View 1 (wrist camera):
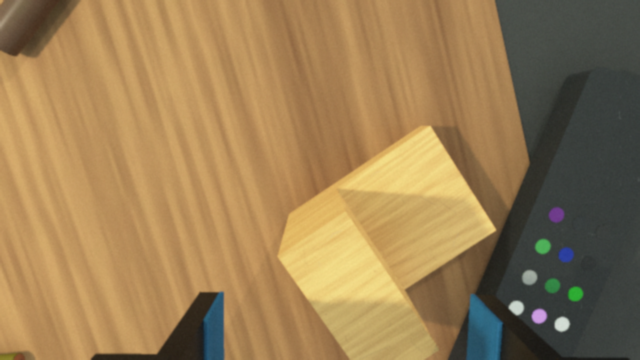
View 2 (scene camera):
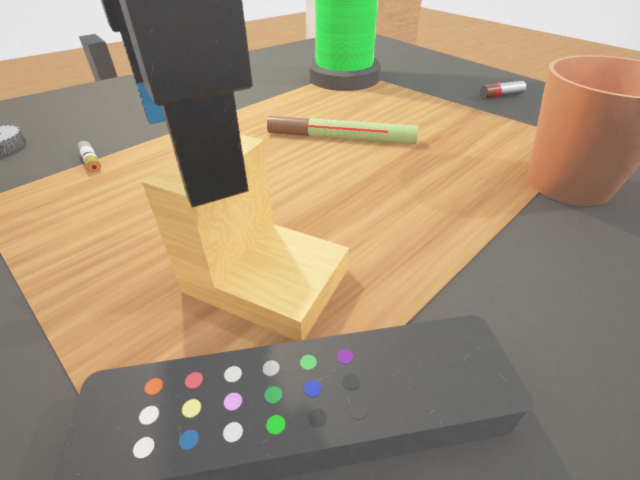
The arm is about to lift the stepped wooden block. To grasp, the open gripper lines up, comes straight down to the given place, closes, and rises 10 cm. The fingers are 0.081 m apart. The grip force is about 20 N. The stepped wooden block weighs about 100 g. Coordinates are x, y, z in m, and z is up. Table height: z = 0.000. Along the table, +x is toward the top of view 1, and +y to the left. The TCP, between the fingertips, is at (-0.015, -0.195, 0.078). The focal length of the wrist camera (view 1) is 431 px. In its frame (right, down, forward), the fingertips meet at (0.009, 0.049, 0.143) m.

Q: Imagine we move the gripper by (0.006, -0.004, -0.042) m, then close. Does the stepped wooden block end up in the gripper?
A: Yes
